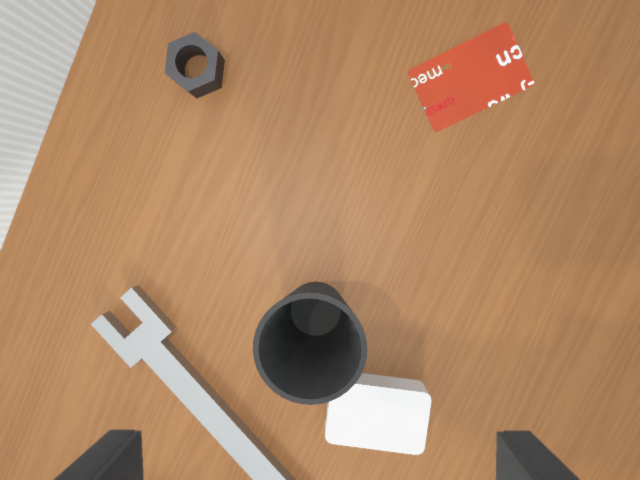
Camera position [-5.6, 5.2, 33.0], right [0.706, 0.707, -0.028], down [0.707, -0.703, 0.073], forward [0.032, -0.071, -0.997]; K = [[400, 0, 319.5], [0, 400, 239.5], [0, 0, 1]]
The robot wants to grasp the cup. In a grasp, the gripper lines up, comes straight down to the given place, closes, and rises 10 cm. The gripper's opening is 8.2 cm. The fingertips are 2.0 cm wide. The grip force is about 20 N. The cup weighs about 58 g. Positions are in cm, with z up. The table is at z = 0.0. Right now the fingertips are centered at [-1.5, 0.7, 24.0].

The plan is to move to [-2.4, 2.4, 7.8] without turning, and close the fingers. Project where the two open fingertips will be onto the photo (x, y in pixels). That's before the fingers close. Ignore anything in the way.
[270, 278] and [399, 277]

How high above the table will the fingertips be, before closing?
7.8 cm

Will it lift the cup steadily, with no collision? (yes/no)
no

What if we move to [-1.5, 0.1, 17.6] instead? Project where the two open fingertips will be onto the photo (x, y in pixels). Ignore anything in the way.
[208, 375] and [415, 375]
